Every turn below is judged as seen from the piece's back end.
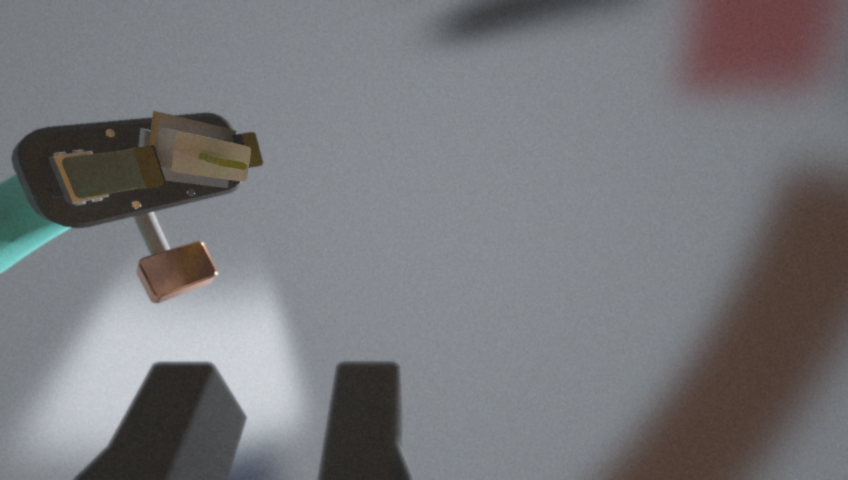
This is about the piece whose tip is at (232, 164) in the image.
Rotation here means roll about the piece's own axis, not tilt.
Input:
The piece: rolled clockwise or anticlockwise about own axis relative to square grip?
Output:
Anticlockwise
